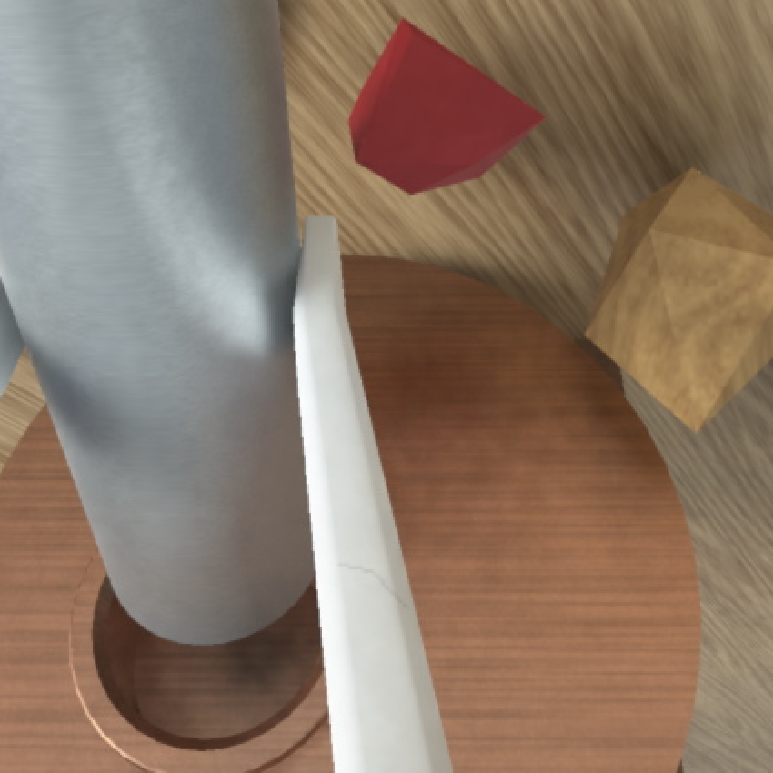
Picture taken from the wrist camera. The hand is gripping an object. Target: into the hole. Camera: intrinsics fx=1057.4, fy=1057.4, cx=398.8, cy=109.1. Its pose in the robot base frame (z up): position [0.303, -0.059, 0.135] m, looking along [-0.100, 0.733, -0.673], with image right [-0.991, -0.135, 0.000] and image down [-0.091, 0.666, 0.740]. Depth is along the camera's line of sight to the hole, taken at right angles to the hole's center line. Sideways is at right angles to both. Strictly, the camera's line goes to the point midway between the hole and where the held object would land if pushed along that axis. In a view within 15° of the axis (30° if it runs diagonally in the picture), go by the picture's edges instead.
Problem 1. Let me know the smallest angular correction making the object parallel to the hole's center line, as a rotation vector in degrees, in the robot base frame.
[-8, -1, 0]
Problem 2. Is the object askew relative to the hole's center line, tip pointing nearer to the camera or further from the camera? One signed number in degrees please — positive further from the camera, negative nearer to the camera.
-7.7
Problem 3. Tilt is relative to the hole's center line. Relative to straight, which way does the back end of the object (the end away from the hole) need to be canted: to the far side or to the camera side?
Camera side
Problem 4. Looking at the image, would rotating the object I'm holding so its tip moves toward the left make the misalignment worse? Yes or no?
Yes
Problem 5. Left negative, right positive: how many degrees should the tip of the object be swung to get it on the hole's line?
3.5°
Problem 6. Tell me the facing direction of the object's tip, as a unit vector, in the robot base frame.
[-0.14, 0.98, 0.15]
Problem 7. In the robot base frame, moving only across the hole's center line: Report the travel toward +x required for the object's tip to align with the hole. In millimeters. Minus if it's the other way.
-0.4
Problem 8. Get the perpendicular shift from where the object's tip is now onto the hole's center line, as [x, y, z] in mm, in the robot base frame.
[-0.4, -0.1, 10.8]
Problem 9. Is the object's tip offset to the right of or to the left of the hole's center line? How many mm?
Right, 4.4 mm
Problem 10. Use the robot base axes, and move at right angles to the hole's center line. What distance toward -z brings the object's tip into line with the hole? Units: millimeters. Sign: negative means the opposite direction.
-10.8
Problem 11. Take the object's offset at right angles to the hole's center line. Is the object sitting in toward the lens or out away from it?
out
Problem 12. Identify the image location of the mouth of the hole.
(216, 610)
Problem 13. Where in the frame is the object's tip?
(217, 534)
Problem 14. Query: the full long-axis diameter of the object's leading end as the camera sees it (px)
226 px
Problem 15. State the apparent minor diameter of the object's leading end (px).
195 px
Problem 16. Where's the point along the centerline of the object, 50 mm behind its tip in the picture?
(178, 353)
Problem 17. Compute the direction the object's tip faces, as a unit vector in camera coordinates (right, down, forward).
[0.00, 0.77, 0.63]
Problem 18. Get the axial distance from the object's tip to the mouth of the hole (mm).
5.3 mm
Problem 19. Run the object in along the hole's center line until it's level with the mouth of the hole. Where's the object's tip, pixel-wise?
(221, 545)
